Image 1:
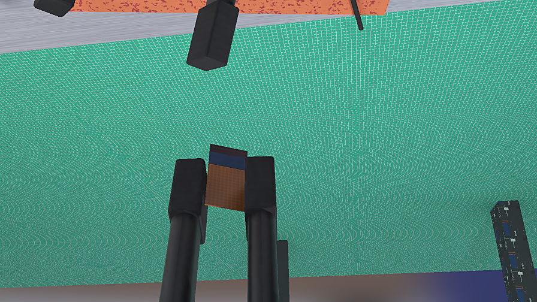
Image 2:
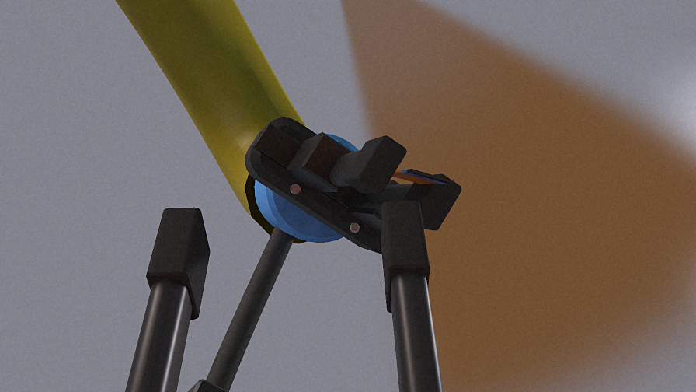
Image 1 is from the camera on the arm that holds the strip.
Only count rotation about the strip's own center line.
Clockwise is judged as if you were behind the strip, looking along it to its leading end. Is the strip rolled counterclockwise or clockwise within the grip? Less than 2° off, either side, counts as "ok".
clockwise
